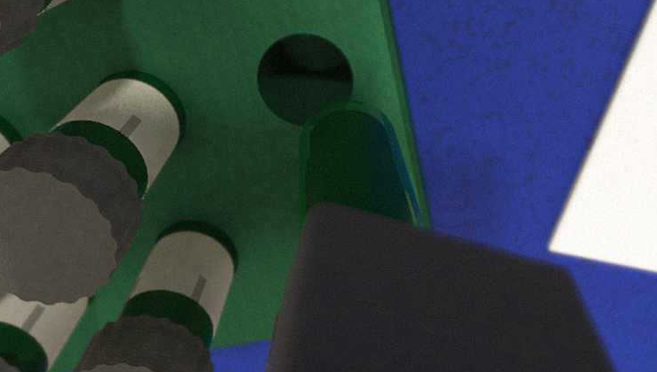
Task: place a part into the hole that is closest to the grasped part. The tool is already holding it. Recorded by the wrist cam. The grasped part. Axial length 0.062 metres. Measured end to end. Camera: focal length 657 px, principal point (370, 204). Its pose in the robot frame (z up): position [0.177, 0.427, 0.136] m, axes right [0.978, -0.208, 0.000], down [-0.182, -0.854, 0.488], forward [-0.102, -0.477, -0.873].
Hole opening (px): (305, 81)
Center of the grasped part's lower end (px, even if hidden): (347, 143)
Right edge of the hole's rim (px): (352, 89)
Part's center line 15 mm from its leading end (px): (356, 198)
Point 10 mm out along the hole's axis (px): (298, 105)
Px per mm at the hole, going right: 6.9
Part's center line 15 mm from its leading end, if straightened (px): (343, 195)
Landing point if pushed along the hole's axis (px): (349, 118)
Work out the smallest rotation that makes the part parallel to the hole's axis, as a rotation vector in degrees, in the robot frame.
[-3, -5, 0]
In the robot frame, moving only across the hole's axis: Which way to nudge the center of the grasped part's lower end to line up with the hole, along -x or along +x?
-x
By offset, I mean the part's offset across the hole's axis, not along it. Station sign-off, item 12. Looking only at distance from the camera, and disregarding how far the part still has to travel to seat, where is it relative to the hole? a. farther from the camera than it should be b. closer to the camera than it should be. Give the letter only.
a
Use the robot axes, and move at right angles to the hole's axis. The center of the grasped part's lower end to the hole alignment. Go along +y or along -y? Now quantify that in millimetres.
+y, 6.9 mm
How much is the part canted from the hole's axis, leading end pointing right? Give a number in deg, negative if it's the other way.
-6
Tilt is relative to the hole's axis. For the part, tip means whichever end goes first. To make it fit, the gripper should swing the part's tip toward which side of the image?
Right
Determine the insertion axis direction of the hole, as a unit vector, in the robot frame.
[0.00, 0.00, -1.00]
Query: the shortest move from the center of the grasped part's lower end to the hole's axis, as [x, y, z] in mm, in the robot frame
[-5.0, 6.9, 0.0]
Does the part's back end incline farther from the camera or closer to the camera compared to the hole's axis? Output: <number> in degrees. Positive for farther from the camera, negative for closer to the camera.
0
